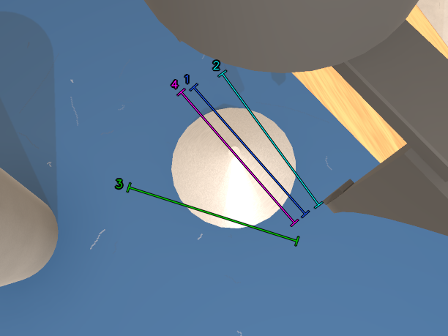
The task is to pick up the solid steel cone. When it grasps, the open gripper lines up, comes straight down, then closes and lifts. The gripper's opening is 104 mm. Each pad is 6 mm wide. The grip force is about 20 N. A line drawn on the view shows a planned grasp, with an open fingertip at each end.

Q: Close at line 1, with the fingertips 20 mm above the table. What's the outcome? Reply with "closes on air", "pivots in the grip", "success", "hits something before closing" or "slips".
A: slips
